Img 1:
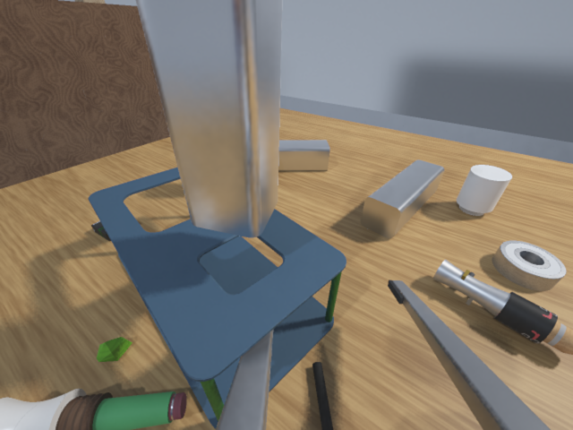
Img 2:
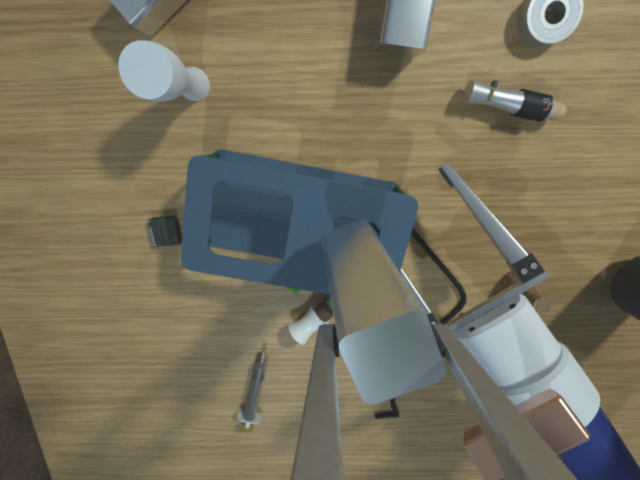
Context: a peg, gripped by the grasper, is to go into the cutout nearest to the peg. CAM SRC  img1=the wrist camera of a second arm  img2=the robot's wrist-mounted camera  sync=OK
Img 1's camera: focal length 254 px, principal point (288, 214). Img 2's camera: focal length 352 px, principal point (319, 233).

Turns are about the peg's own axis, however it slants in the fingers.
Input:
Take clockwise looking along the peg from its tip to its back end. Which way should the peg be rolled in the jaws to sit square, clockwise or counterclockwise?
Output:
Counterclockwise

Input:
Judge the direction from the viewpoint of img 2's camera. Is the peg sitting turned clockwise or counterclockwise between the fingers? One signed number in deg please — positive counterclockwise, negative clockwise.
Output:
22

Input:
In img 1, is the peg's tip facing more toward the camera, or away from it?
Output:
Away

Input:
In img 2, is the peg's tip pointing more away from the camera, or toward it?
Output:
Away
